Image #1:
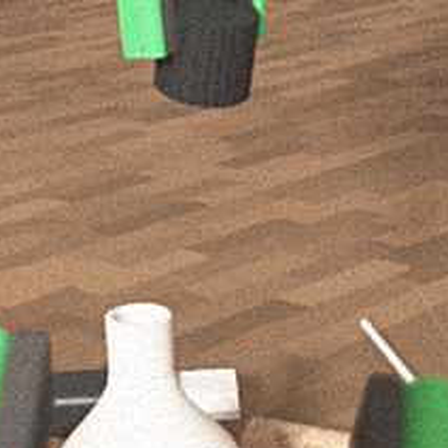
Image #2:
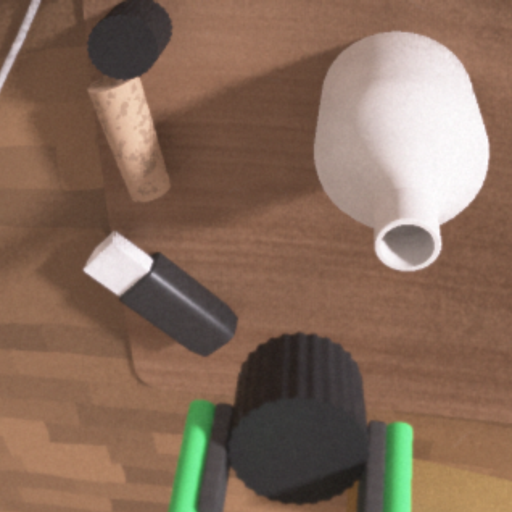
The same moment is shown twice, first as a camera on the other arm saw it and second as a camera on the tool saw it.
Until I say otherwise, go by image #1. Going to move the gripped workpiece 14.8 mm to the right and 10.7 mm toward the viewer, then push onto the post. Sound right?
No. That move goes the wrong way. Tilt the gripped workpiece's rear end 8 degrees to the left and 12 degrees away from the viewer, pivoting on its leading end. Shift the gripped workpiece 14.8 mm to the left and 10.7 mm toward the viewer. Then slide it straight on.
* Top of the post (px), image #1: [138, 314]
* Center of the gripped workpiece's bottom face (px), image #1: [202, 87]
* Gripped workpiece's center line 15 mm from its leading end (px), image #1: [210, 10]
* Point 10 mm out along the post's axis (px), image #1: [135, 266]
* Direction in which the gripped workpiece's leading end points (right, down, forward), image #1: [-0.14, 0.77, 0.63]
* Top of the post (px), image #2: [407, 246]
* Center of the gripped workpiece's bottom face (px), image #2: [299, 386]
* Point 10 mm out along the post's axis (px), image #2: [409, 278]
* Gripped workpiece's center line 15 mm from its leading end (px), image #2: [298, 452]
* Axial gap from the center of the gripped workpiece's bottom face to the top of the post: 41.5 mm
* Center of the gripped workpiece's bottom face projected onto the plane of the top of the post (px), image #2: [316, 224]
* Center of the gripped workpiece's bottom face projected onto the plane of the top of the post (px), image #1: [210, 293]
